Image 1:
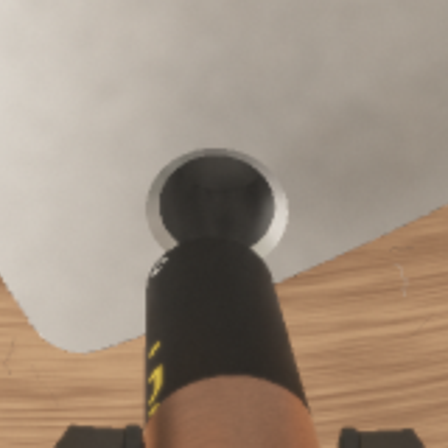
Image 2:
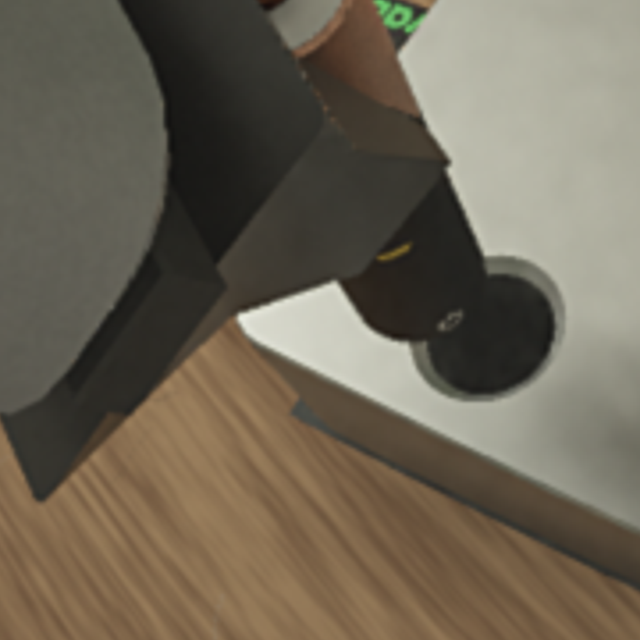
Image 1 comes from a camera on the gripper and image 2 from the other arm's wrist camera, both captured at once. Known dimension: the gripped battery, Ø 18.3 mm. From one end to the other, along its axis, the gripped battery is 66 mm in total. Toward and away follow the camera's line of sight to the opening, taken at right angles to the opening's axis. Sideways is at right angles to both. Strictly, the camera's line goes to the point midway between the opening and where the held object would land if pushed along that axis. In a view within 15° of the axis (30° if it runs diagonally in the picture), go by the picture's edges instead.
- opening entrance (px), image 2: (486,327)
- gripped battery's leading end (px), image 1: (210,290)
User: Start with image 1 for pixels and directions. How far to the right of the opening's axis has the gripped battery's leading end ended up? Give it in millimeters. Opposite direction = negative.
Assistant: 0.0
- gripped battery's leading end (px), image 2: (418,279)
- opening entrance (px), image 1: (216,212)
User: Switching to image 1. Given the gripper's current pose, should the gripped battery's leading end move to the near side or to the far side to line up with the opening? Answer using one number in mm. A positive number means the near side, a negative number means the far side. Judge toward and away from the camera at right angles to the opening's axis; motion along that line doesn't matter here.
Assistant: 4.2
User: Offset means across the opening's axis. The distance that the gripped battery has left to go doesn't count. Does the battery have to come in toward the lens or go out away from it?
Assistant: in
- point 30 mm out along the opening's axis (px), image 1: (209,305)
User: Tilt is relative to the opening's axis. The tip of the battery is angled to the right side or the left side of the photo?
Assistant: It is angled to the left side.
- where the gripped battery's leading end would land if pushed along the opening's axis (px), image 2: (460,342)
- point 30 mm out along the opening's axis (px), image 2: (419,220)
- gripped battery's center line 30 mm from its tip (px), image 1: (224,404)
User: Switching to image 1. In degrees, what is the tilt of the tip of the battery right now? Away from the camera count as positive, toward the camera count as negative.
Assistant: +3°
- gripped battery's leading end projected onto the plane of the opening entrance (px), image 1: (214,234)
